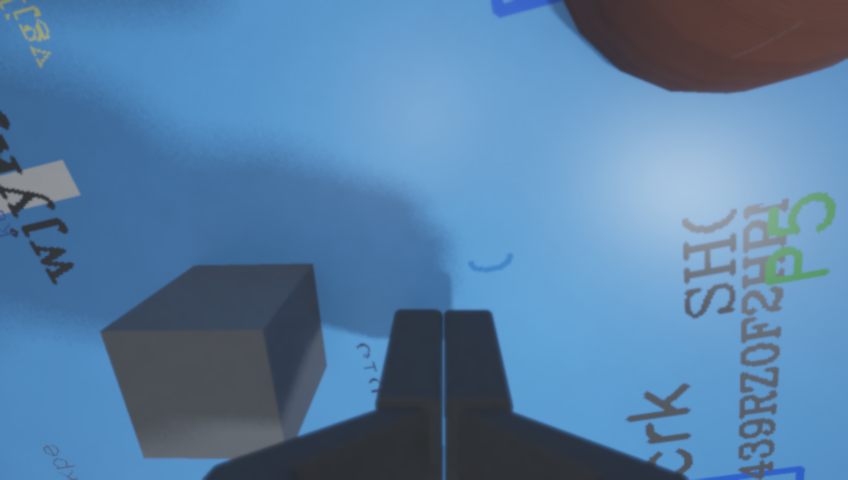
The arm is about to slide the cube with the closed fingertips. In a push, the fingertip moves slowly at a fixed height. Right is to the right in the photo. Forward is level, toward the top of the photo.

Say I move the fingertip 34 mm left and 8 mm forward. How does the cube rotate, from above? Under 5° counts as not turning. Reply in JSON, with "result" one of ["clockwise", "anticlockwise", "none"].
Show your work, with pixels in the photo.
The push goes from [443, 344] to [279, 307].
In the photo, it goes mostly left.
The center of mass is at [236, 352]. Projected to the push's height, it's at [240, 346].
The push's line passes above the center of mass.
Pushing left, above the center of mass, turns it counterclockwise.
Answer: {"result": "anticlockwise"}
